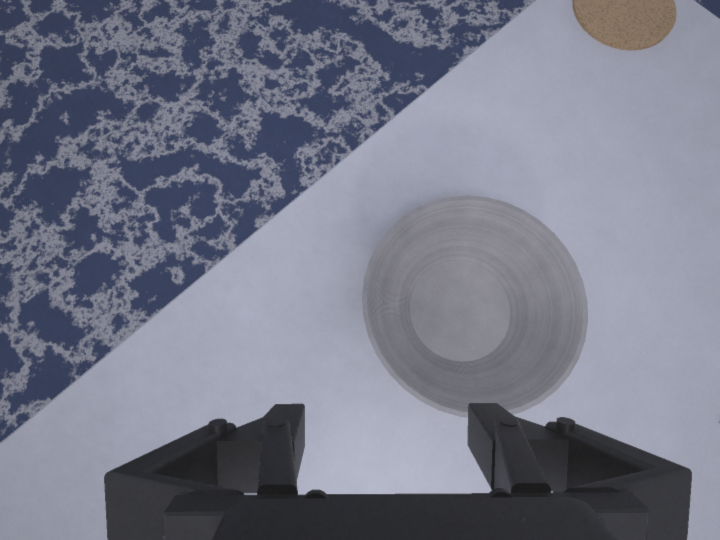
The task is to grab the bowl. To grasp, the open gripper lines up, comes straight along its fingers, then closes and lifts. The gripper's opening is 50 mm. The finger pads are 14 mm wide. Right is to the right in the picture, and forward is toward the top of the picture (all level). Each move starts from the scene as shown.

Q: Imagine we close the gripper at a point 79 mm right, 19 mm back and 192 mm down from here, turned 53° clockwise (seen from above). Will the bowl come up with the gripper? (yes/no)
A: no

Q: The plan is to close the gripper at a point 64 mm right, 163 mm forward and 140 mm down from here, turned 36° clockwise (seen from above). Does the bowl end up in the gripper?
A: No
